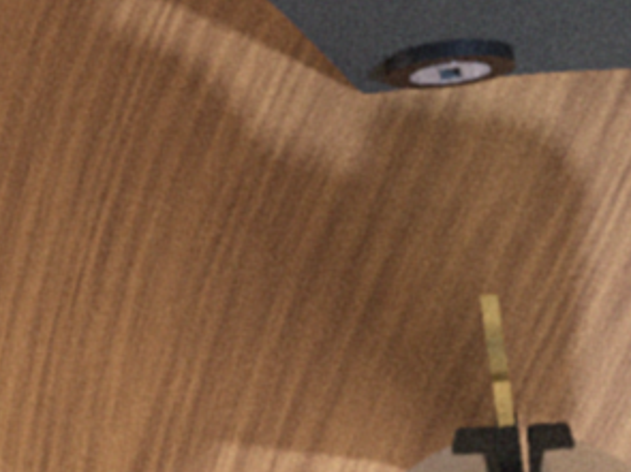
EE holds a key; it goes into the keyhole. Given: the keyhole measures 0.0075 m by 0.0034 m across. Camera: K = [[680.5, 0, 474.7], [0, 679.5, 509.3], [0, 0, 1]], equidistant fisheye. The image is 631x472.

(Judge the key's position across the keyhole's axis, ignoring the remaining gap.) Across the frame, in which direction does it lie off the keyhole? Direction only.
right
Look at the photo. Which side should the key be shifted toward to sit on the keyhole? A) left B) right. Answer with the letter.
A
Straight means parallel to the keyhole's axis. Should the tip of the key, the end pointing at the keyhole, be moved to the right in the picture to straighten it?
Yes
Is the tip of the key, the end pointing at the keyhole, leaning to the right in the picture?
No
